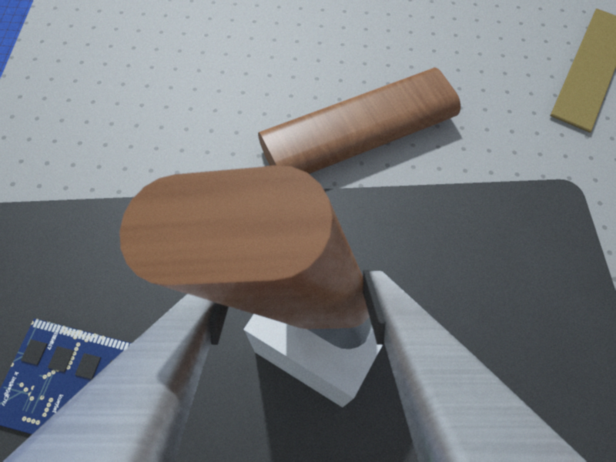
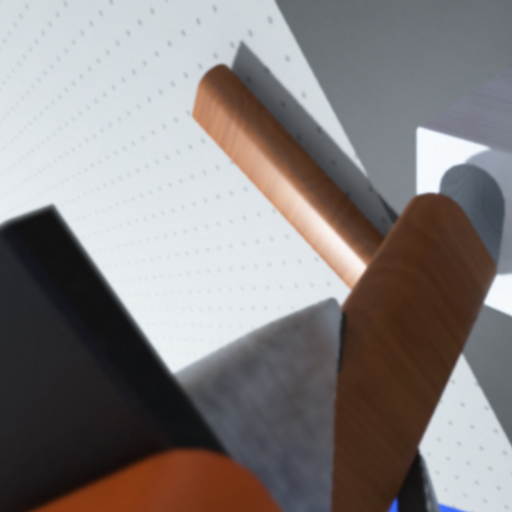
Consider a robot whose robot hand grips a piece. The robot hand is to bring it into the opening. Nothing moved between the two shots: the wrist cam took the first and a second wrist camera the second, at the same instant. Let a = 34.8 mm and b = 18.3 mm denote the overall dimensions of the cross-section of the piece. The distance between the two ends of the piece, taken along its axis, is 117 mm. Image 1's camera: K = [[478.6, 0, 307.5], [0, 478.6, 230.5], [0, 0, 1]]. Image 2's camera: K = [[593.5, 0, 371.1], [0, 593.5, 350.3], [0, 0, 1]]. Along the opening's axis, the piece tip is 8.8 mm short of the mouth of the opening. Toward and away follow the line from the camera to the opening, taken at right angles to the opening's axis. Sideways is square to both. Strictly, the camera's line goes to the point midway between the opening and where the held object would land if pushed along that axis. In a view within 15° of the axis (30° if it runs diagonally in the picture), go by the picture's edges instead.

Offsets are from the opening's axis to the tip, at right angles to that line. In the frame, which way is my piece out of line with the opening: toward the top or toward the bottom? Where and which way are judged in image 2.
bottom
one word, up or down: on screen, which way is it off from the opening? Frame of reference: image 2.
down
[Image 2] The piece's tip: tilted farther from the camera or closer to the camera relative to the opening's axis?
farther
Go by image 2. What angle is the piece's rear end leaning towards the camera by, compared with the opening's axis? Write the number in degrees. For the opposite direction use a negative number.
4
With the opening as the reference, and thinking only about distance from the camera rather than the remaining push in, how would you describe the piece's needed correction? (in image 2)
Closer to the camera
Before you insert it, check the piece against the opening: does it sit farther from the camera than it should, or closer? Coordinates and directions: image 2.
Farther
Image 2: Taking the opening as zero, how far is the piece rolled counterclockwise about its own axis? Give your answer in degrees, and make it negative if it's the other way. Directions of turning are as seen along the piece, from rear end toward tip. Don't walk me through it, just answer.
31
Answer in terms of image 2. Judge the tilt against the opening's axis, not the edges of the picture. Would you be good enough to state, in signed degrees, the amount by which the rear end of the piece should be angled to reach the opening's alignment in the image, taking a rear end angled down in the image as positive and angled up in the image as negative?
-14°
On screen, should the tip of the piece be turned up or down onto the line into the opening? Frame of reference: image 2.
down
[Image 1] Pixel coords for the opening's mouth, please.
[328, 311]
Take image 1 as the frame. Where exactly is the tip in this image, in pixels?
[327, 304]
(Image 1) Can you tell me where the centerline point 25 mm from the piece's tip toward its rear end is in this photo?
[317, 296]
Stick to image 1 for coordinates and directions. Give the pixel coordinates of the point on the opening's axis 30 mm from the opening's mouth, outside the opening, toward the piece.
[333, 290]
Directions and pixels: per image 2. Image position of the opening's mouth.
[468, 226]
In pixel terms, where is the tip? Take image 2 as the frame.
[451, 244]
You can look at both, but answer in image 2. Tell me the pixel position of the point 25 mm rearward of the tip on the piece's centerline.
[418, 304]
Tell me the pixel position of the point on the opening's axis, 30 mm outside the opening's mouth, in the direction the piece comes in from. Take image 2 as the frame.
[407, 279]
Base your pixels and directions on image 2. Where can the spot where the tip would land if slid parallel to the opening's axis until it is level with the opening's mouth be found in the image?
[468, 229]
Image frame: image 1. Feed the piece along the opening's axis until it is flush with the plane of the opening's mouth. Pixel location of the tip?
[326, 310]
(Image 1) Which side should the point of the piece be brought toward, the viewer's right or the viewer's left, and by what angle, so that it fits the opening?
The viewer's left, 11°
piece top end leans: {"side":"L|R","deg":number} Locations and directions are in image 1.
{"side":"L","deg":11}
